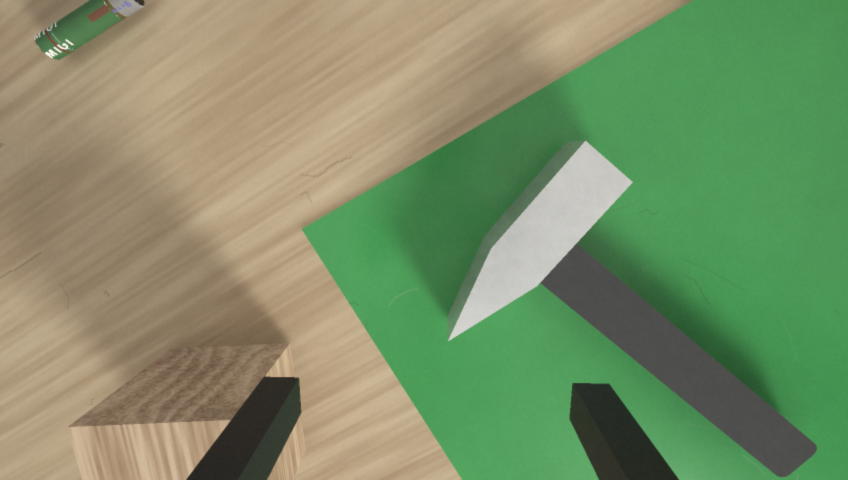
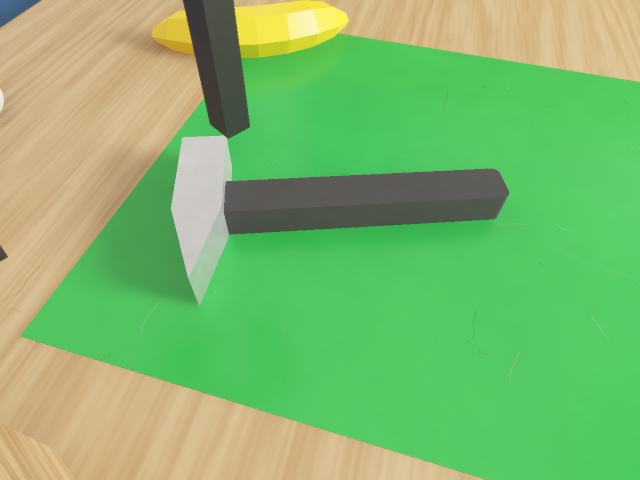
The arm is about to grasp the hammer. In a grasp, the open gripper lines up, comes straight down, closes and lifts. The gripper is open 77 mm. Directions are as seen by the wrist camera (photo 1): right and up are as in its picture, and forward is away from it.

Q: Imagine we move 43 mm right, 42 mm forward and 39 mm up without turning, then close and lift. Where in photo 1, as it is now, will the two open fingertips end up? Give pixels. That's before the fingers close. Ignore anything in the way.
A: (442, 253) and (642, 255)

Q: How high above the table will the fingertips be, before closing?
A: 27 mm

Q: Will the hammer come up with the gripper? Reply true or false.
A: false
